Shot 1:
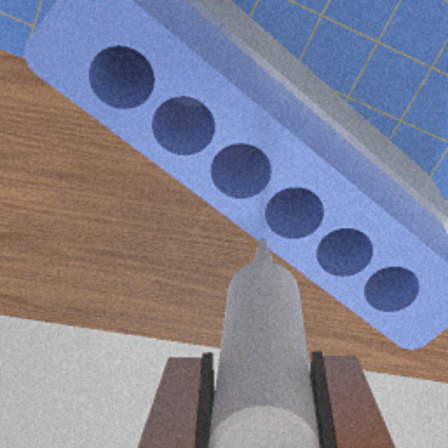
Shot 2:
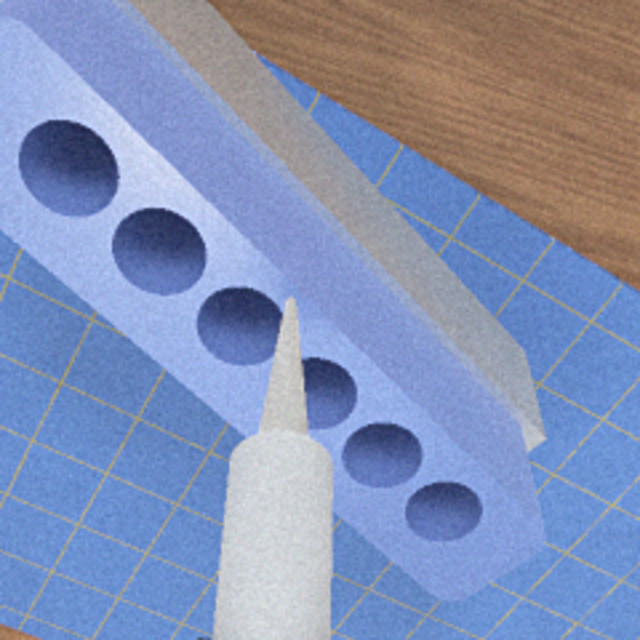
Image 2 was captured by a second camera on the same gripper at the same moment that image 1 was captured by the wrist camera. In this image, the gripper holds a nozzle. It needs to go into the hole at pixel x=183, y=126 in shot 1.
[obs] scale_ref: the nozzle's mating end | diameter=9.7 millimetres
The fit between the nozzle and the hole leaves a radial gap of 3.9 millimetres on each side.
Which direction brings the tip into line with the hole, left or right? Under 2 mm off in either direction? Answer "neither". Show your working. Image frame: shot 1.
Tip at [263, 240], hole at [183, 126]
Gap along the axis ≈ 2.3 mm
Pushed straight in, it lands at [262, 236]
Its miss has a component of 85.1 px right
Scale that way ≈ 3.47 px/mm
Offset = 85.1 / 3.47 = 24.5 mm
So: left
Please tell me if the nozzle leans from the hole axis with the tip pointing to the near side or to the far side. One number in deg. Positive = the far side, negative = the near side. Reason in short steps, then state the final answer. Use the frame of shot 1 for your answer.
If it were straight, the nozzle would be seen about 31° from end-on
It's seen about 18° from end-on
Its back end leans 31 - 18 = 13° to the near side, so its tip points to the far side
So: 13
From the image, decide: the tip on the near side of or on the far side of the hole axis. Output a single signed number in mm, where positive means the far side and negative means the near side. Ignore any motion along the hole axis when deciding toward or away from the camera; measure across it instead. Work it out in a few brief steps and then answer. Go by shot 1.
Shot 1: tip at [263, 240], hole at [183, 126]
Shot 2: tip at [291, 301], hole at [382, 456]
Let g be the gap along the axis, d the offset away from shot 1's camera, and s the offset to the right in shot 1
s ≈ 24.5 mm
In shot 1 it looks 27.9 mm out along the axis: 0.37 g + 0.91 d - 0.16 s = 27.9
In shot 2 it looks -29.9 mm out along the axis: 0.58 g - 0.79 d - 0.18 s = -29.9
Solving: g = 2.4 mm, d = 34.0 mm
So: 34.0
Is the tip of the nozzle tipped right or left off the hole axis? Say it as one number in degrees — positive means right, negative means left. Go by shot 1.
2
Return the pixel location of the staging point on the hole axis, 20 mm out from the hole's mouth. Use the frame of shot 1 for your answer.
[177, 155]
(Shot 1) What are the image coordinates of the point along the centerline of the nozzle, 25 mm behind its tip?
[263, 270]
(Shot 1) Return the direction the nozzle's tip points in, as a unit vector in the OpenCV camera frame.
[0.01, -0.26, 0.97]
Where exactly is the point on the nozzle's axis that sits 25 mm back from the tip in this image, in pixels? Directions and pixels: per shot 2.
[285, 395]
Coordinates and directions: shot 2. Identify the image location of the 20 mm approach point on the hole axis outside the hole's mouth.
[384, 514]
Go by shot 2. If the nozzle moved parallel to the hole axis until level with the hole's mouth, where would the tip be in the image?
[291, 295]
